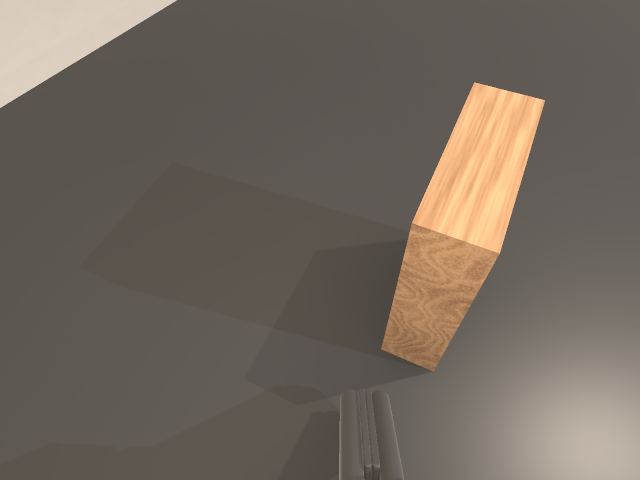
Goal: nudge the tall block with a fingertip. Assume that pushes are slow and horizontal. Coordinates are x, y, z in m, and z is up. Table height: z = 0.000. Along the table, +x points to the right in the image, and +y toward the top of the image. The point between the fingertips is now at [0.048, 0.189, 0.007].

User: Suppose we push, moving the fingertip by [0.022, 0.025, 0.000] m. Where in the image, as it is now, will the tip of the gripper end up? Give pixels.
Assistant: [434, 327]

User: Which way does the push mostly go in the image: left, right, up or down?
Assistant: up

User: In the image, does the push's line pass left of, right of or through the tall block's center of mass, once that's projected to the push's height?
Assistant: Right of it

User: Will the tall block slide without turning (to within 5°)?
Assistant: No
